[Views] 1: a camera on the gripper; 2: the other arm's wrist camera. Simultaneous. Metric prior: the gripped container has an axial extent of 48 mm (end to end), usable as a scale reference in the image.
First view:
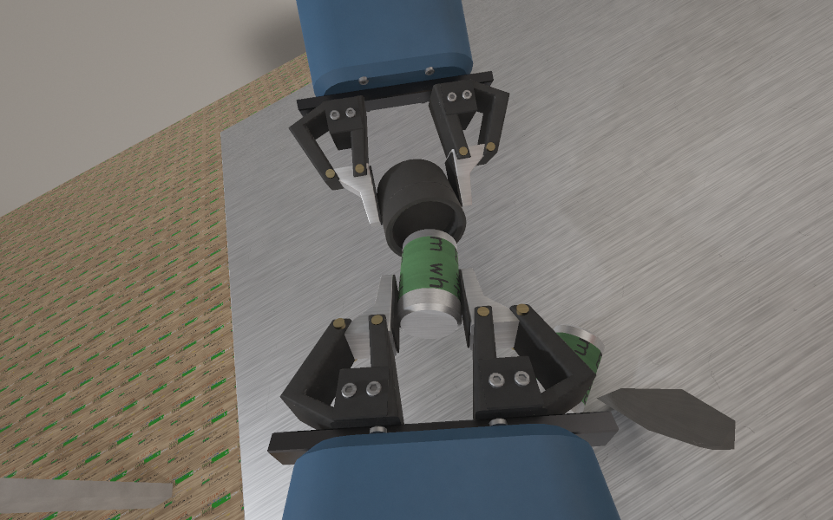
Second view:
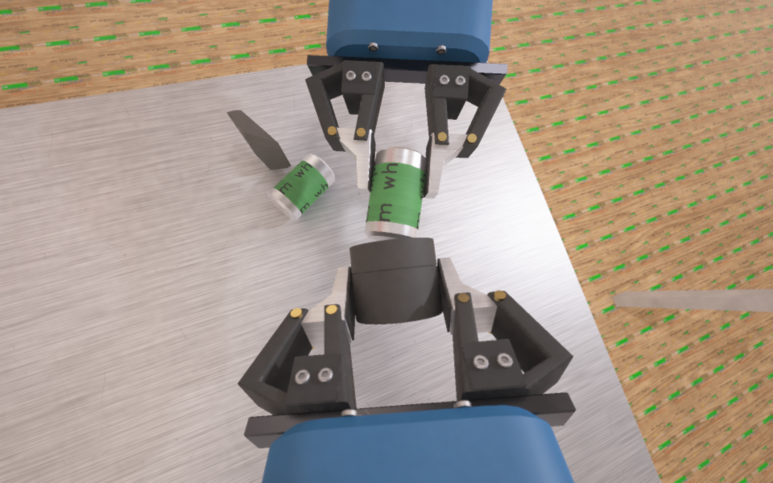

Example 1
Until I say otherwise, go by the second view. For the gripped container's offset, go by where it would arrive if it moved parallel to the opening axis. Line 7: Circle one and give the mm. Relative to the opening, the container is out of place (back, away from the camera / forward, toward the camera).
Back, away from the camera, 8 mm

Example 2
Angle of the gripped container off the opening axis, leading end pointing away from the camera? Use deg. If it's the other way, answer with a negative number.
0

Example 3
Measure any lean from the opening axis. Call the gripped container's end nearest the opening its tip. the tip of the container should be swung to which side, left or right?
right

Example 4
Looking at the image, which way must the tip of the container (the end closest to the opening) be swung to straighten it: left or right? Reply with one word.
right
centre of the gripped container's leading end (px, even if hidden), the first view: [429, 246]
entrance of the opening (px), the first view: [426, 231]
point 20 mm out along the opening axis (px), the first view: [436, 258]
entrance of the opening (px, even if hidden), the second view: [391, 244]
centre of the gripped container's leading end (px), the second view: [390, 240]
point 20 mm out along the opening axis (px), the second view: [387, 206]
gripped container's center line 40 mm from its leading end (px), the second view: [400, 169]
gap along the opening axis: 3 mm
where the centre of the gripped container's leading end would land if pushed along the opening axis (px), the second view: [390, 245]
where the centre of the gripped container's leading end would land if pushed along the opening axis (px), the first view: [428, 242]
